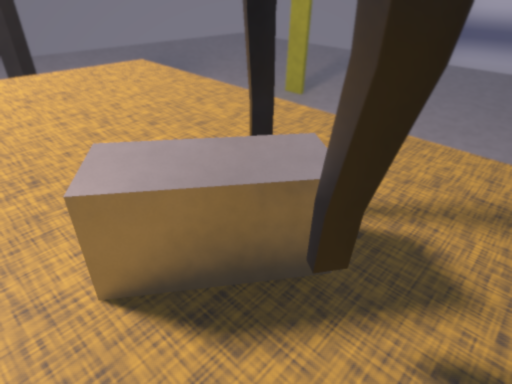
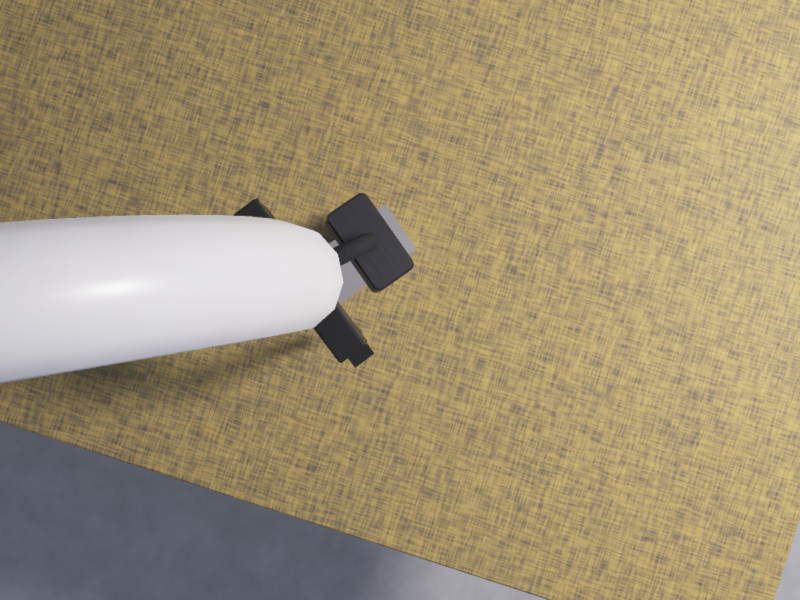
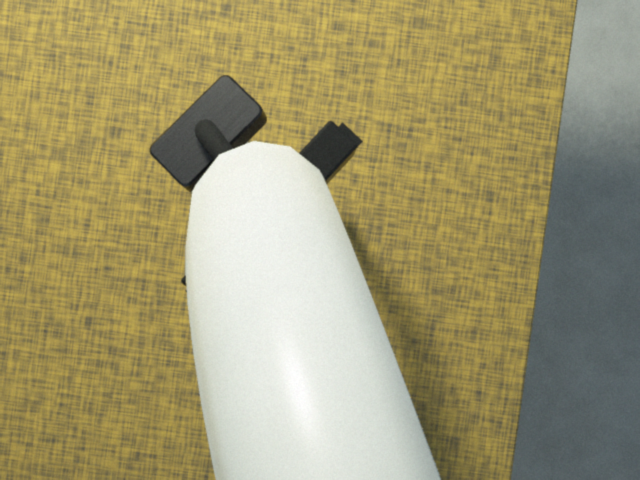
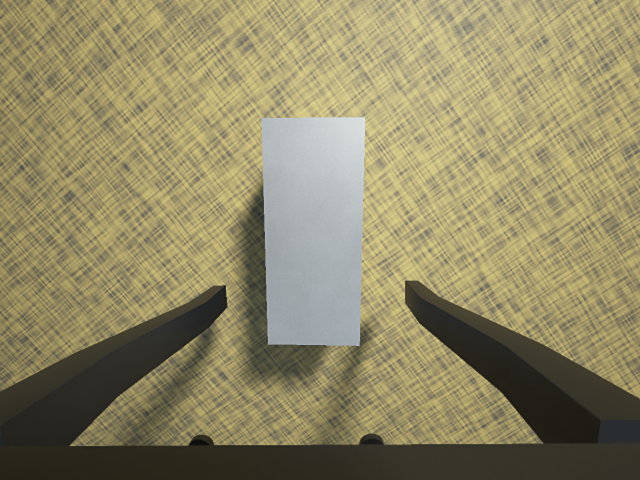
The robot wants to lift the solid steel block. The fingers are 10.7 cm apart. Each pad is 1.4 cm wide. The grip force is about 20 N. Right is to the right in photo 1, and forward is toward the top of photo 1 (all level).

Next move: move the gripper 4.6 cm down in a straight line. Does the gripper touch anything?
Yes
